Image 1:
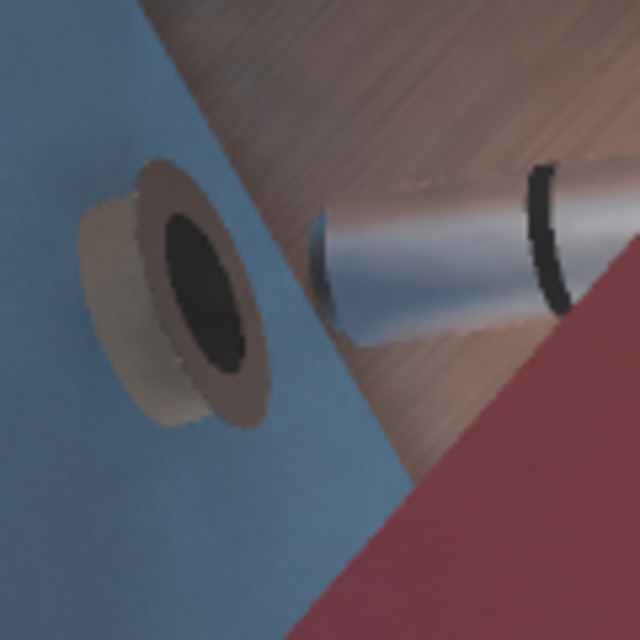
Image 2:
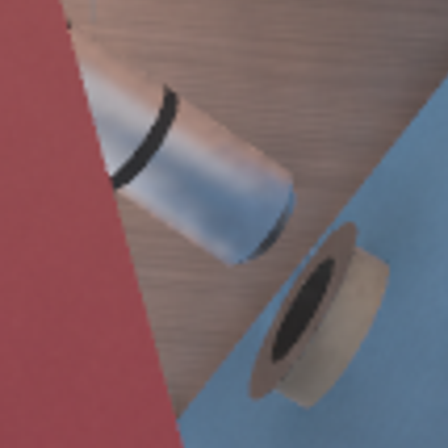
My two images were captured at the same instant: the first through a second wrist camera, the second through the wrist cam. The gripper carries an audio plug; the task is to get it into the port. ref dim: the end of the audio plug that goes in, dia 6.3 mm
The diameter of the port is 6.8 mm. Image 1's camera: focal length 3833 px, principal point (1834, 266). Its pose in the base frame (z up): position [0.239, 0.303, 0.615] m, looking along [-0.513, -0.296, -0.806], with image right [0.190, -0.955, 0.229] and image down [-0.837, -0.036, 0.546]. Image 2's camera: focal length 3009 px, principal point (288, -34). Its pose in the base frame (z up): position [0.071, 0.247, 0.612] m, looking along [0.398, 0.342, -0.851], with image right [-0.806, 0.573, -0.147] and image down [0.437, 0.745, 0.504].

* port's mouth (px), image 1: (203, 294)
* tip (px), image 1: (327, 274)
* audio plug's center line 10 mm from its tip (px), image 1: (574, 238)
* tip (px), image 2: (270, 226)
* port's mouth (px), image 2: (302, 310)
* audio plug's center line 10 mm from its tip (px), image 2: (129, 131)
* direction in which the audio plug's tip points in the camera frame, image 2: [0.78, 0.55, 0.29]
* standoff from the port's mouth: 0.39 cm
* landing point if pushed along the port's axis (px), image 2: (328, 260)
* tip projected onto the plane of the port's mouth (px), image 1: (235, 302)
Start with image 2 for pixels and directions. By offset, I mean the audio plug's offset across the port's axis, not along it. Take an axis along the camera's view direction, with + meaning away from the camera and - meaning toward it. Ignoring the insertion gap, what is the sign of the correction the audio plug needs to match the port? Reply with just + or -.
-
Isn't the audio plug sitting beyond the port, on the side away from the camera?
Yes
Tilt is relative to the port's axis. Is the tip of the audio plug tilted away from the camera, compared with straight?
Yes
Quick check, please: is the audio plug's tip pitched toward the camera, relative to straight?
No
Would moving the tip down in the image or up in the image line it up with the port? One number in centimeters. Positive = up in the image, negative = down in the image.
-0.32
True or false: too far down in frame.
False
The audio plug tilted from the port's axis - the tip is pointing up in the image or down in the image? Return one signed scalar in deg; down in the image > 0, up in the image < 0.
4
